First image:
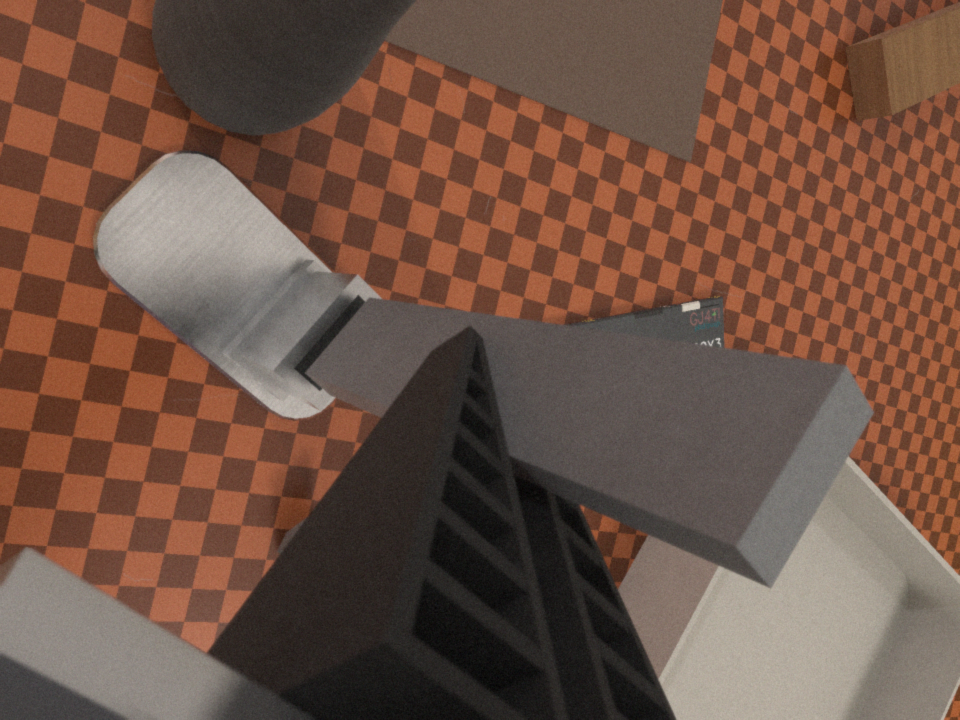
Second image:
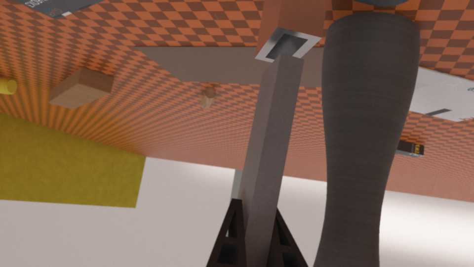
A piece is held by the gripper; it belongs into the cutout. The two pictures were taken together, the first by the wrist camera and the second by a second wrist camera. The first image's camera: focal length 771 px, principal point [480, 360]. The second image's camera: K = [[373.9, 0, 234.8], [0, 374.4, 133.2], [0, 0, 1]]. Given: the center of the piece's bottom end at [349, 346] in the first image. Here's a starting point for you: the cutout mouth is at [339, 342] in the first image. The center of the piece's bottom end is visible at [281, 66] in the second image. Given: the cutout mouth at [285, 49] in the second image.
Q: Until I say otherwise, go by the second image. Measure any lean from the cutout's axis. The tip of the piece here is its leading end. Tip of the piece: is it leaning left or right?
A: Right.
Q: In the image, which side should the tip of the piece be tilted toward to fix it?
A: Left
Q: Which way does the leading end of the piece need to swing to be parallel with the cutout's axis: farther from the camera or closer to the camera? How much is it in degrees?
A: Farther, 0.7°
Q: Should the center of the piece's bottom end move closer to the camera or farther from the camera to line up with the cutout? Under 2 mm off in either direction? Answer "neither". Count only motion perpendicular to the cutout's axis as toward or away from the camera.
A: neither
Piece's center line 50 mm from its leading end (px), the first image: [477, 382]
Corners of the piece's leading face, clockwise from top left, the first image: [369, 297], [392, 320], [330, 395], [304, 373]
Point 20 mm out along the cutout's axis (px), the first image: [375, 353]
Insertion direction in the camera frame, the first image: [-0.51, -0.12, 0.85]
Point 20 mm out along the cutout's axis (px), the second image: [276, 107]
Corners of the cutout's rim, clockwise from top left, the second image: [284, 33], [308, 39], [285, 62], [265, 57]
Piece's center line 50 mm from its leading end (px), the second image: [251, 220]
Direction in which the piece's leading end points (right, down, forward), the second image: [0.20, -0.97, 0.16]
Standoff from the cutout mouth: 6.1 mm
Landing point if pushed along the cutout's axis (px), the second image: [284, 49]
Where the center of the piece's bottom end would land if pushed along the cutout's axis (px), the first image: [339, 343]
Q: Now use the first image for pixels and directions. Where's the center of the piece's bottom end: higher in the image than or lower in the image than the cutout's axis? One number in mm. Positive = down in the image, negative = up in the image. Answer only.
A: 0.0
